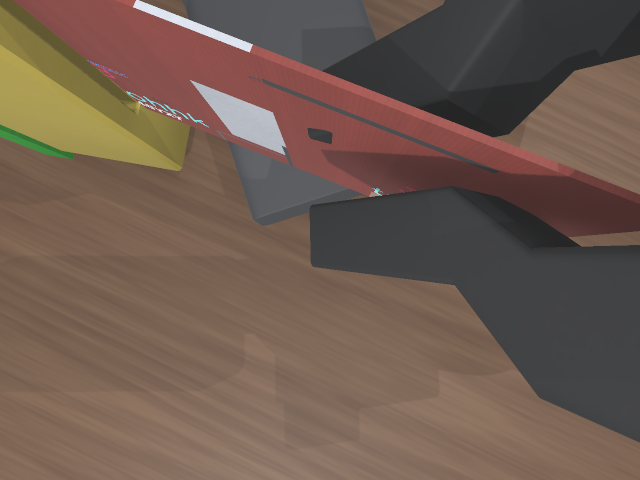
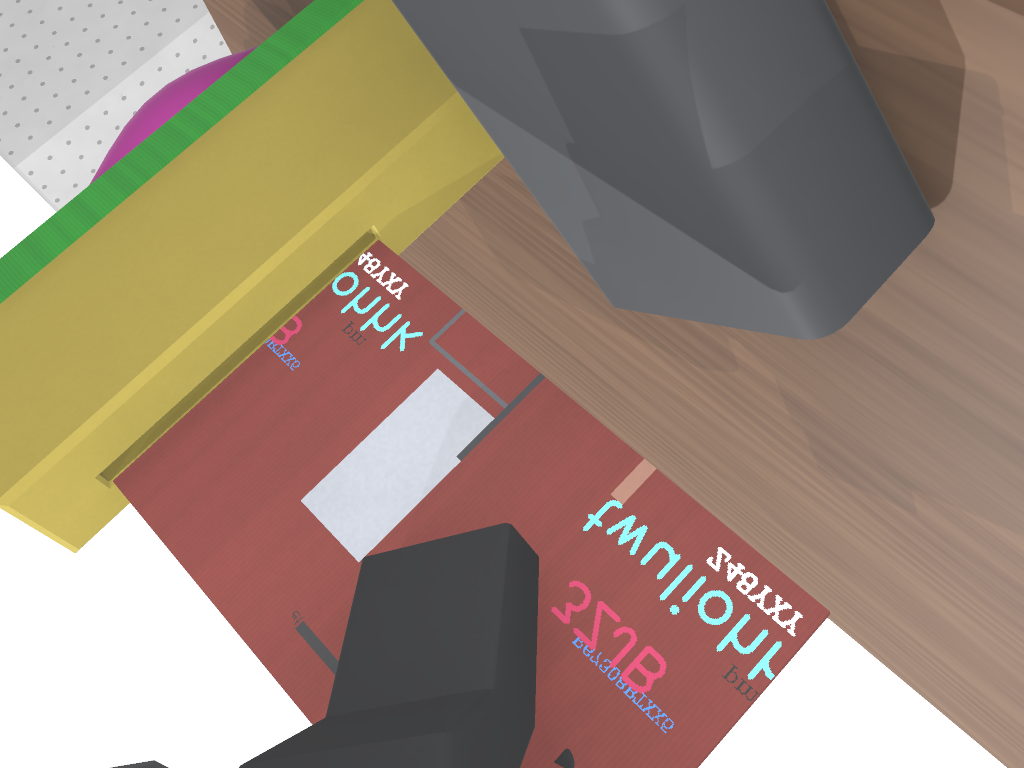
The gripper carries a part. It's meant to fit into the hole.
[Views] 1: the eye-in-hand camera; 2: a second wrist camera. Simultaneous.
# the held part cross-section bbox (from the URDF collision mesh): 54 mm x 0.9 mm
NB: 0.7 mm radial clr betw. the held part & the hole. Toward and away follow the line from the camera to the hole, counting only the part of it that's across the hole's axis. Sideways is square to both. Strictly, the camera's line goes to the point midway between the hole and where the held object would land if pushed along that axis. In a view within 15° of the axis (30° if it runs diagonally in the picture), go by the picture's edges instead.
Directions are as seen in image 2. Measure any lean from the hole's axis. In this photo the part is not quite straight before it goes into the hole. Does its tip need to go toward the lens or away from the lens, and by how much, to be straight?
Away from the lens, 12°
